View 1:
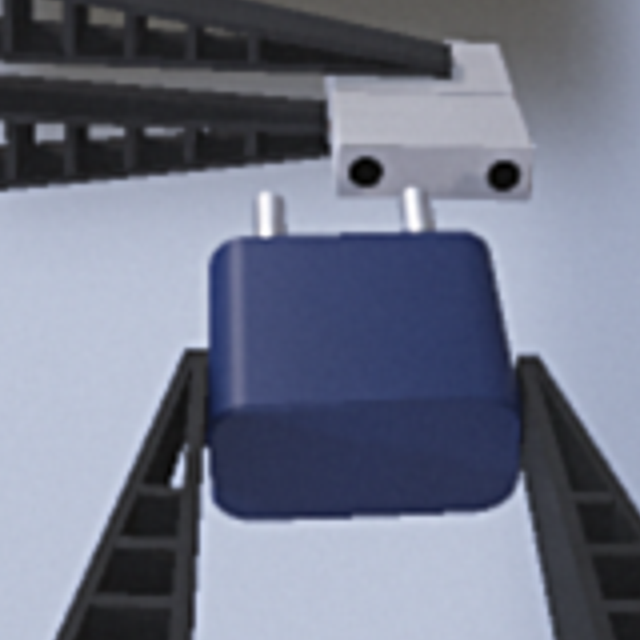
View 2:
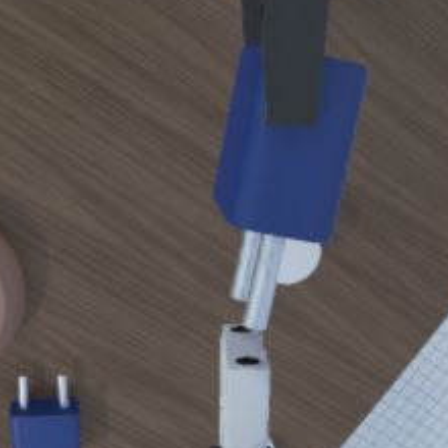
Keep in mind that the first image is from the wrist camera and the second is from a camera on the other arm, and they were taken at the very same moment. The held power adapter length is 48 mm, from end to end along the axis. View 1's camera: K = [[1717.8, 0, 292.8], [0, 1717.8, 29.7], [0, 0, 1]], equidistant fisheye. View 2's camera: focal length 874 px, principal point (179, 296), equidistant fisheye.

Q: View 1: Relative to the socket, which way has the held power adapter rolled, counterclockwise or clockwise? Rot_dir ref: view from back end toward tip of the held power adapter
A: counterclockwise
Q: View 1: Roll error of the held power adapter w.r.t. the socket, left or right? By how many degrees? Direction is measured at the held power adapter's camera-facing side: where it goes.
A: left, 3°
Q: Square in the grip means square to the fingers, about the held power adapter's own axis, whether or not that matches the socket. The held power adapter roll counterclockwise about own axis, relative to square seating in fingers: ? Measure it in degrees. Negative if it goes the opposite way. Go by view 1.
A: 3
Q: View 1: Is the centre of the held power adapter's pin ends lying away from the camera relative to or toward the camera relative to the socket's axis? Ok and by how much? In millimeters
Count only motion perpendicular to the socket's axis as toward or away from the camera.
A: toward, 3.2 mm
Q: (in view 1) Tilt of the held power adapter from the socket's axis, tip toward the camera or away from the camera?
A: toward
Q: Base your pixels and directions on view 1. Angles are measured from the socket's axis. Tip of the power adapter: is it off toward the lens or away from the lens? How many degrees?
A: Toward the lens, 11°
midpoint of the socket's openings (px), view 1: (435, 174)
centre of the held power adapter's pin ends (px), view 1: (342, 201)
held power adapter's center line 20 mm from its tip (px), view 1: (351, 299)
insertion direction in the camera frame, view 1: [-0.01, -0.34, 0.94]
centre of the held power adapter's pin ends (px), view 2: (246, 312)
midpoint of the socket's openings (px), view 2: (244, 344)
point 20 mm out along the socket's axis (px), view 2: (246, 249)
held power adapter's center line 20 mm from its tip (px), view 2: (269, 207)
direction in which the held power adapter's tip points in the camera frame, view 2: [-0.19, 0.95, 0.25]
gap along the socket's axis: 11.0 mm
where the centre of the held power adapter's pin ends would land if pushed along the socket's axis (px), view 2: (245, 367)
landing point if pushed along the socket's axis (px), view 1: (339, 166)
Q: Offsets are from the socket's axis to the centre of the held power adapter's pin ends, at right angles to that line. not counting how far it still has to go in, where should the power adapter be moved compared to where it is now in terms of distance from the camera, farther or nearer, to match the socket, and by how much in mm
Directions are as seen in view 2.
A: farther, 13.2 mm
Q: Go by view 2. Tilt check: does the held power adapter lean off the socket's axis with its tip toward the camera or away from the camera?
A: toward
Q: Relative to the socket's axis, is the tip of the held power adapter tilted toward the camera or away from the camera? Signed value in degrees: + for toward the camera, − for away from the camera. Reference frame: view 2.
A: 2
